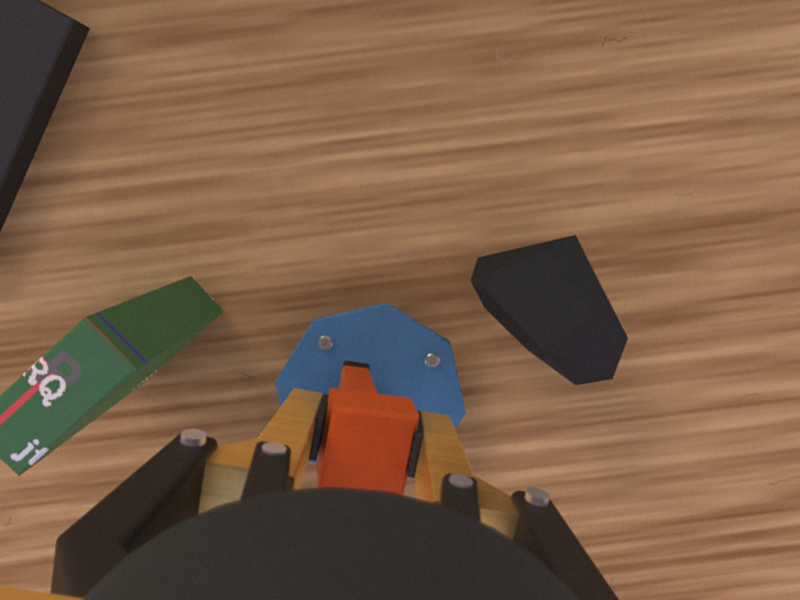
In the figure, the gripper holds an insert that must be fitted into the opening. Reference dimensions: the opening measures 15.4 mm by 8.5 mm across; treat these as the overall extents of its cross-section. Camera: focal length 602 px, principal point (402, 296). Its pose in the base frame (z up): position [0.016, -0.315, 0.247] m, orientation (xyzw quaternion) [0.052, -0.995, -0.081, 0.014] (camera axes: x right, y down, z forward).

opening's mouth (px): (353, 385)
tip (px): (351, 389)
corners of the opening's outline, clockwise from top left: (343, 359), (370, 364), (362, 410), (336, 406)
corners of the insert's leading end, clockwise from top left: (343, 365), (368, 368), (360, 414), (334, 411)
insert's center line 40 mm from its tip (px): (367, 445)
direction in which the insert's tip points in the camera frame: [-0.18, -0.19, 0.97]
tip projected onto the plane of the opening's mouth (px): (352, 384)
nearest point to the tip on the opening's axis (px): (352, 390)
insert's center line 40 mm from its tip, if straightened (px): (341, 442)

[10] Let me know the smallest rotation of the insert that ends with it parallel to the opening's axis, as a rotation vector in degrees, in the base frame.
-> [1, 9, 0]

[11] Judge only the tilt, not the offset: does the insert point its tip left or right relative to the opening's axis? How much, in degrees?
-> left, 9 degrees

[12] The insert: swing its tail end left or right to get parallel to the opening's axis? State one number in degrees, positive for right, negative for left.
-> -9

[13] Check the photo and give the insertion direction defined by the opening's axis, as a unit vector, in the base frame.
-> [0.00, 0.00, -1.00]
